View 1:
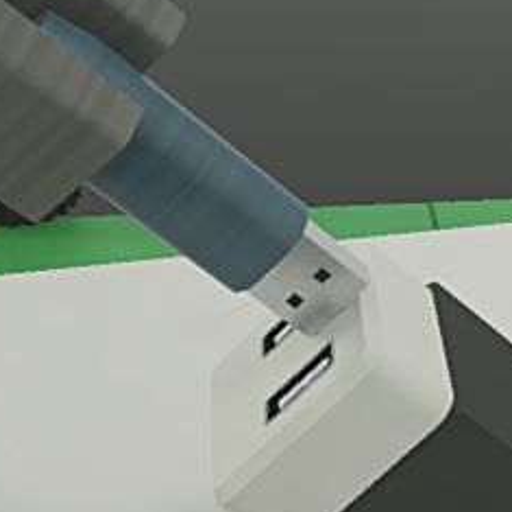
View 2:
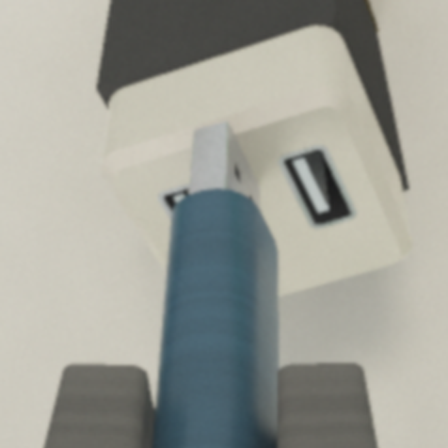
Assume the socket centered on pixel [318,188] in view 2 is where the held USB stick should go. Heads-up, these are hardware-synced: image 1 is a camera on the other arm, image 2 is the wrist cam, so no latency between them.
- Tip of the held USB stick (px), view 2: x=227, y=159

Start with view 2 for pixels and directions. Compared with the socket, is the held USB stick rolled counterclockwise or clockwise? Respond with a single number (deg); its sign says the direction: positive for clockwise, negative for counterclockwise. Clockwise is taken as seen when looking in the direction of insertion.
2.5
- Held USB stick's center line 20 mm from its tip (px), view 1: x=224, y=214

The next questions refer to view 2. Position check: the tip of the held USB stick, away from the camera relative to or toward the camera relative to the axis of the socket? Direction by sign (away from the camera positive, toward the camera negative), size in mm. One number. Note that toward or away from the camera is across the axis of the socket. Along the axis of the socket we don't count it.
-6.0
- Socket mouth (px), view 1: x=299, y=383
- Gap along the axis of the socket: 0.3 mm
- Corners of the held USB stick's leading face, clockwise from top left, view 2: x=192, y=128, x=228, y=119, x=261, y=188, x=226, y=196
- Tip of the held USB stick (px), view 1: x=340, y=304
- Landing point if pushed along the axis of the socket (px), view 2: x=227, y=157
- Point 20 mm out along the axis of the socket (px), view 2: x=330, y=310

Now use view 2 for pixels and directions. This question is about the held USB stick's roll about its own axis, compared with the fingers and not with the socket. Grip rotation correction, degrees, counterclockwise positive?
-16.8°
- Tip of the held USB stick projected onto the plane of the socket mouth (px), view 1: x=342, y=305

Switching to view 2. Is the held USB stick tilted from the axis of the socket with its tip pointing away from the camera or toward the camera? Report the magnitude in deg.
1.3° toward

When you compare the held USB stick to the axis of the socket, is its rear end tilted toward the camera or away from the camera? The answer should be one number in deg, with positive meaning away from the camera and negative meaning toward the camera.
1.3
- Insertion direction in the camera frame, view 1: [0.65, 0.54, 0.53]
